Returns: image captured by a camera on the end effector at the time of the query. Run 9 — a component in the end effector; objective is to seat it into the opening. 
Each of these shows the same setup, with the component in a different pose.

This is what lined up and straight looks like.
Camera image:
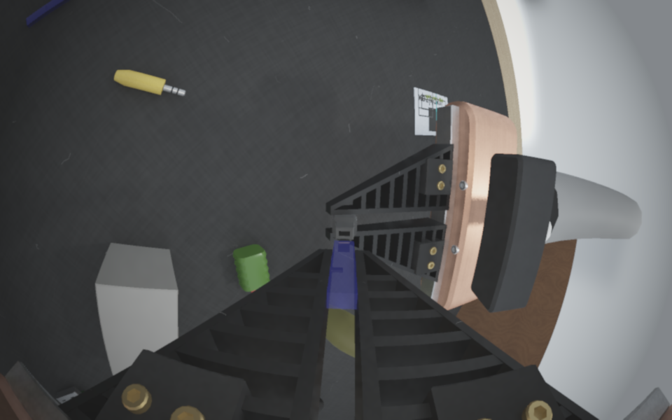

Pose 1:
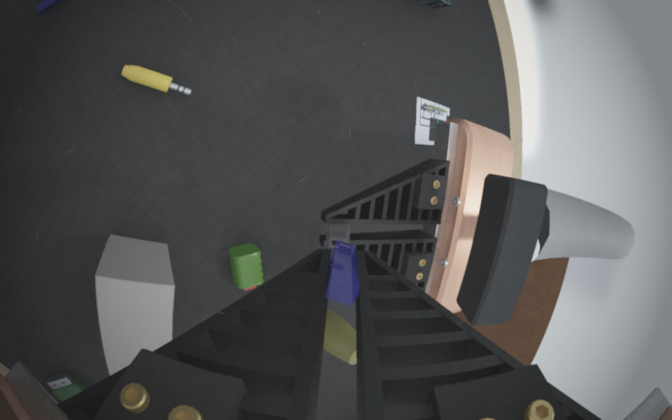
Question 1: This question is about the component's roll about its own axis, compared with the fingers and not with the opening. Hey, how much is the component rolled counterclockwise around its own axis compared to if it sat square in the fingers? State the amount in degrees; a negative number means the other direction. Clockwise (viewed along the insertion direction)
-17

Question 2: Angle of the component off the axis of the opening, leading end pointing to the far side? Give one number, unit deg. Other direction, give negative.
4

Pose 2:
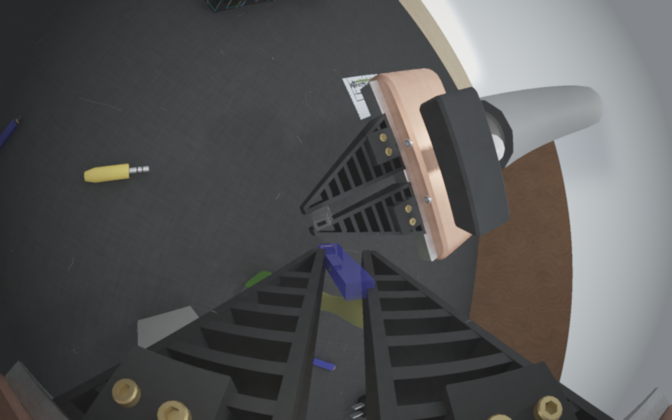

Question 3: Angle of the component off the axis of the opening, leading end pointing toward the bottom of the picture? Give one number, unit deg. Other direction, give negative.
3

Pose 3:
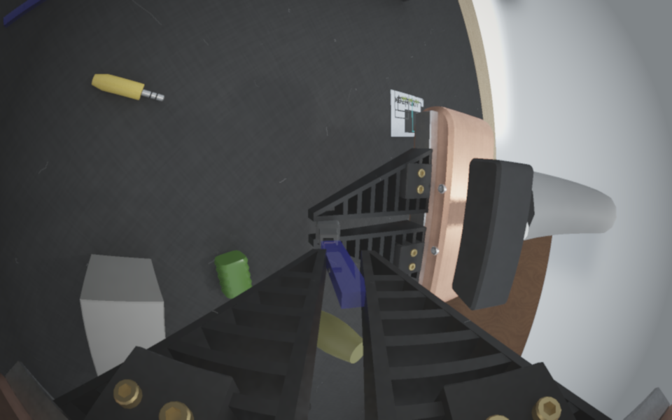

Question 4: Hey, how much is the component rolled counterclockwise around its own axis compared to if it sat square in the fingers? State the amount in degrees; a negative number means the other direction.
0

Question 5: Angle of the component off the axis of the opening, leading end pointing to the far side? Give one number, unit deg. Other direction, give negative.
-1
